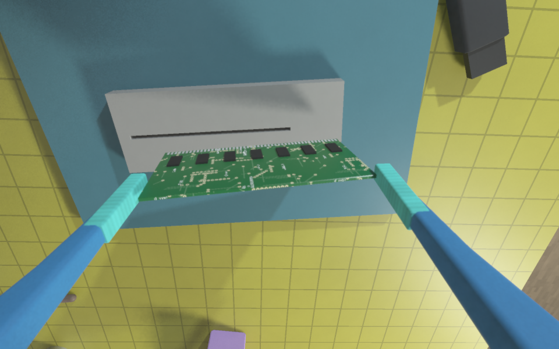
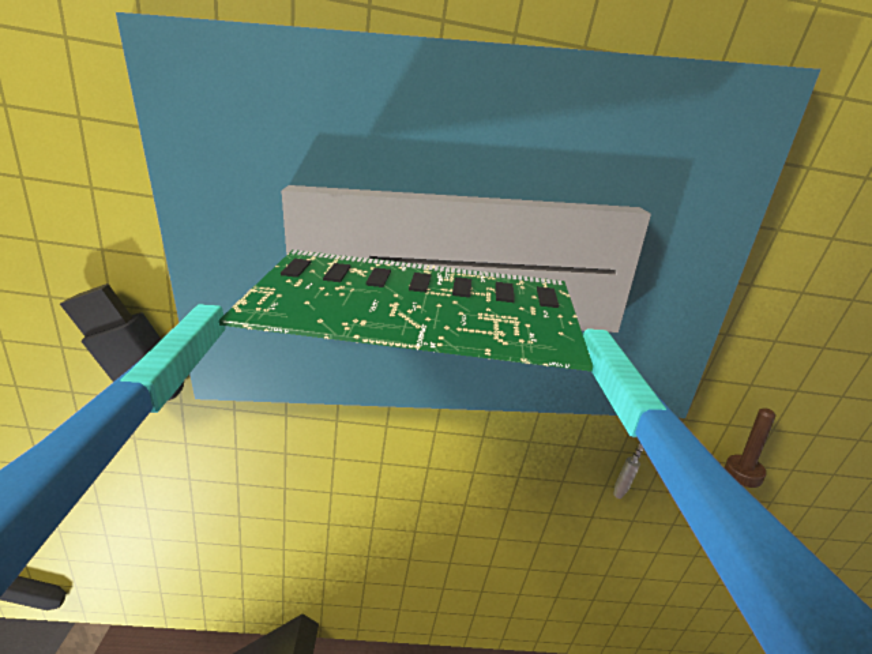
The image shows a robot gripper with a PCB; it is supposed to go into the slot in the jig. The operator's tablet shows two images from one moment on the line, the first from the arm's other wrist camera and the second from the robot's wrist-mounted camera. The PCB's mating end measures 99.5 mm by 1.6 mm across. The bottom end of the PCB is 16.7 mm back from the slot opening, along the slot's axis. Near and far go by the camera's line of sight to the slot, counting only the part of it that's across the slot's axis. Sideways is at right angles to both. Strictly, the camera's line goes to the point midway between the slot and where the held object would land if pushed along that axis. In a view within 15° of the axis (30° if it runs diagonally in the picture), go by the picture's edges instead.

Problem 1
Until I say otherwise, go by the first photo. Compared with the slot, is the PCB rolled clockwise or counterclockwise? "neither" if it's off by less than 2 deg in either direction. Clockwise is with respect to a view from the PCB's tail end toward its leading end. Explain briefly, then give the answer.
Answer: Across its leading end, its midline runs from (170, 153) to (332, 140)
Matched to the slot, that would run from (170, 154) to (332, 139)
So it's rolled about 1° clockwise
Answer: neither
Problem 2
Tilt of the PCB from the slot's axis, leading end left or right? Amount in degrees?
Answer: 5 deg left
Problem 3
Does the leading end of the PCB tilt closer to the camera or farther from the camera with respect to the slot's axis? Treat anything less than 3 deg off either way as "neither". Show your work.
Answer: Leading end at (254, 146)
50 mm back along its center line: (262, 183)
If it were straight, that would be at (248, 189)
The difference has a component of 9.9 px closer to the camera
At about 2.04 px/mm, that's 9.9 / 2.04 = 4.9 mm
Its tail end leans asin(4.9 / 50) = 6° that way, so its leading end points farther from the camera
Answer: Farther
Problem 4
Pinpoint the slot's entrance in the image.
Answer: (210, 133)
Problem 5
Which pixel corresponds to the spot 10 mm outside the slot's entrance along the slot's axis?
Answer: (207, 138)
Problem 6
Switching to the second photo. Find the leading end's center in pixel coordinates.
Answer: (426, 266)
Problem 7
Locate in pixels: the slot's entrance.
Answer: (495, 265)
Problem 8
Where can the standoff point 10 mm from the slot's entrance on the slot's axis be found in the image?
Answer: (498, 274)
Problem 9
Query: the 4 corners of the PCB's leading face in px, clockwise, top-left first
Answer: (299, 250), (557, 279), (556, 283), (299, 254)
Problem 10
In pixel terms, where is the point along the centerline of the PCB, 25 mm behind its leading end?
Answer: (417, 297)
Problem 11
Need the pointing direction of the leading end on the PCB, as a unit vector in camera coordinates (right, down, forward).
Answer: [0.10, -0.49, 0.86]
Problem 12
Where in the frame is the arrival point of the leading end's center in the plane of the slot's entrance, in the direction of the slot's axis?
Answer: (426, 252)
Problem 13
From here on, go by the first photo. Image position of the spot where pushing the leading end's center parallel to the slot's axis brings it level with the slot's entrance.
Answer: (255, 136)
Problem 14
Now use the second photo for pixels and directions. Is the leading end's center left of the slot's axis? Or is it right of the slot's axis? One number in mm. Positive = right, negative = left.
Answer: -25.5
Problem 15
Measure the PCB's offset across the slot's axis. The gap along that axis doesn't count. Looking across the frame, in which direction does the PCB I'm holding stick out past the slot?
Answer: To the left.
